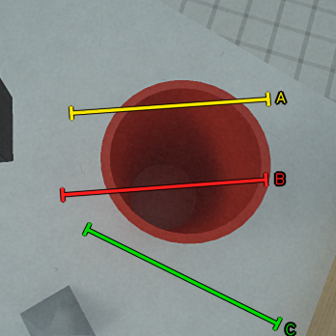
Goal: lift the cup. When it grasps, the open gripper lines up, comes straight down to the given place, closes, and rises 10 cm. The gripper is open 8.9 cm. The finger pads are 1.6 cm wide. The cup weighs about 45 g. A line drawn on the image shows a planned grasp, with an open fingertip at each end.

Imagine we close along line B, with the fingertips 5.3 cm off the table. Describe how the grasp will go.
It's held firmly, and lifts cleanly.
